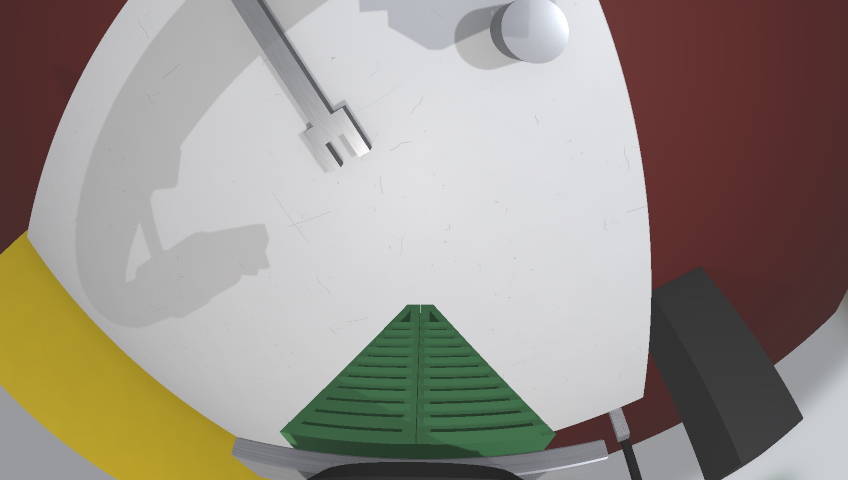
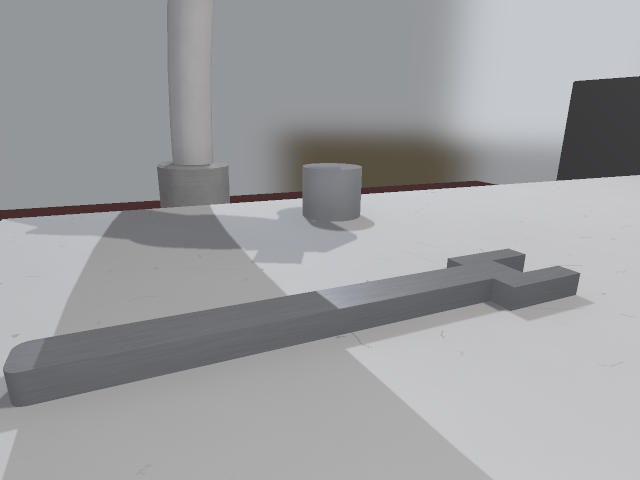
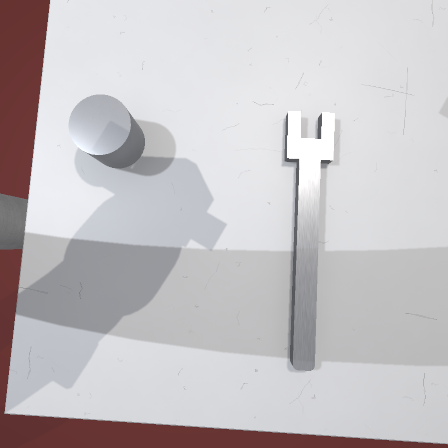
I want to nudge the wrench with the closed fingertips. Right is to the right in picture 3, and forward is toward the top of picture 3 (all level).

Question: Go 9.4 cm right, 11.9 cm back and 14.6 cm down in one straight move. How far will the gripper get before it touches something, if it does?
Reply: All the way
